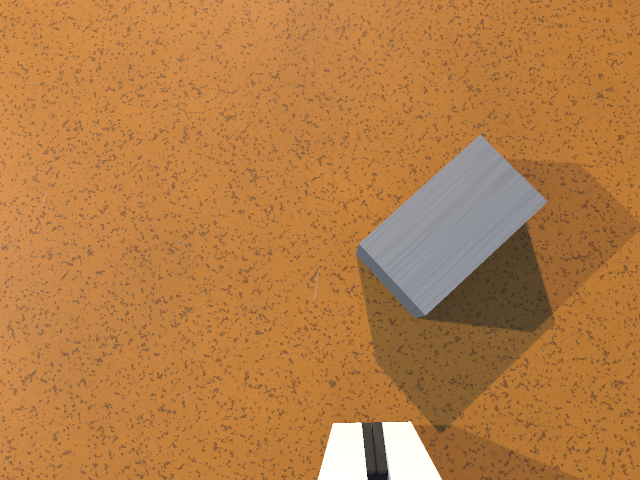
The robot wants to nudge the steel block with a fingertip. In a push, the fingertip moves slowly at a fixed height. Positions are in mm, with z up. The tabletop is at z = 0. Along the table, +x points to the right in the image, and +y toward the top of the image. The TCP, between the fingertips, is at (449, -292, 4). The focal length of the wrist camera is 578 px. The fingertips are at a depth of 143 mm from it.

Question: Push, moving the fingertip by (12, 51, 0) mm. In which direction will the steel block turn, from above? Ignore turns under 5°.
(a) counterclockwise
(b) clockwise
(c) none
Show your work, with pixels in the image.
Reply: The push goes from (371, 429) to (415, 227).
In the image, it goes mostly up.
The center of mass is at (446, 229). Projected to the push's height, it's at (443, 232).
The push's line passes left of the center of mass.
Pushing up, left of the center of mass, turns it clockwise.
Answer: b

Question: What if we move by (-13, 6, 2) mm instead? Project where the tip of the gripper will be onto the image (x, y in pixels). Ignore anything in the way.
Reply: (317, 405)
